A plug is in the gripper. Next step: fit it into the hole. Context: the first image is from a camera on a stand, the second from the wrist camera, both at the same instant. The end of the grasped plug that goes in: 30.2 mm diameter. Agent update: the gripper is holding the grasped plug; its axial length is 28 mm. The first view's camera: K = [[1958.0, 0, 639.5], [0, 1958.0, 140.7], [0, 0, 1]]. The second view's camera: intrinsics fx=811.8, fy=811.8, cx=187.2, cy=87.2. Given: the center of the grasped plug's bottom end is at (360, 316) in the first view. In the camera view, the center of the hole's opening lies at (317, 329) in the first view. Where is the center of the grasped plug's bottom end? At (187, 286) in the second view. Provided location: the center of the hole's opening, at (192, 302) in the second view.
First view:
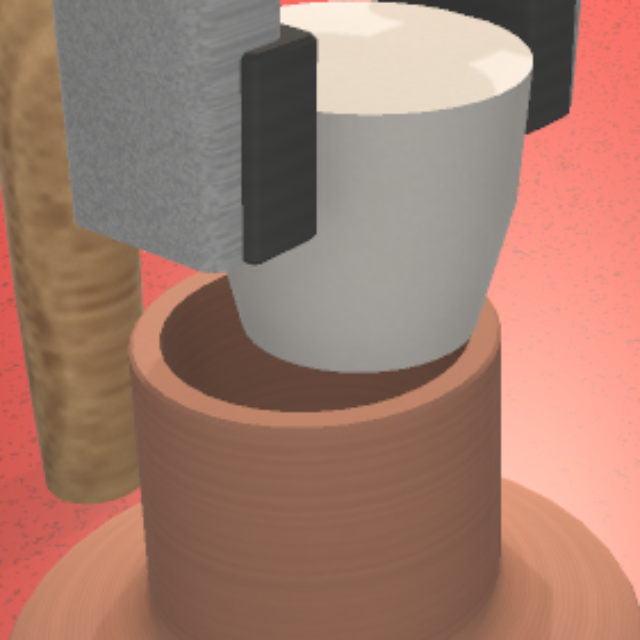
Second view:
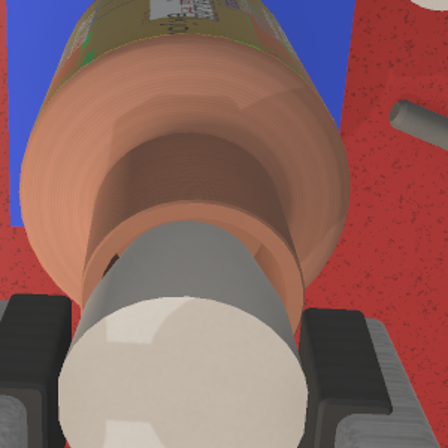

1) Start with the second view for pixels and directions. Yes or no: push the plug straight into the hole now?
No. Tilt the plug's tail end 3° to the right, pivoting on its leading end. Move the plug 1 mm to the right and 5 mm away from the viewer. Then push it straight in.
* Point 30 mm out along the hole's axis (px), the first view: (306, 54)
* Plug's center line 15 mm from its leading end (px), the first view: (362, 178)
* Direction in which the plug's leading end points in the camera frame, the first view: [-0.07, 0.93, 0.37]
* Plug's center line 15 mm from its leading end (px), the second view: (185, 343)
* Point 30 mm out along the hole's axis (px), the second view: (201, 435)
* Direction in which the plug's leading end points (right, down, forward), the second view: [0.03, -0.31, 0.95]
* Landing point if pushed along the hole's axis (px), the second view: (187, 277)
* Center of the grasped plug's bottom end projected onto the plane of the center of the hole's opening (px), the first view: (361, 338)
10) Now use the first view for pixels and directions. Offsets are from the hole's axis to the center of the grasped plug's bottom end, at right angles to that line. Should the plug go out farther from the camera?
Yes
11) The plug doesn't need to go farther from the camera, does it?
Yes, it does.
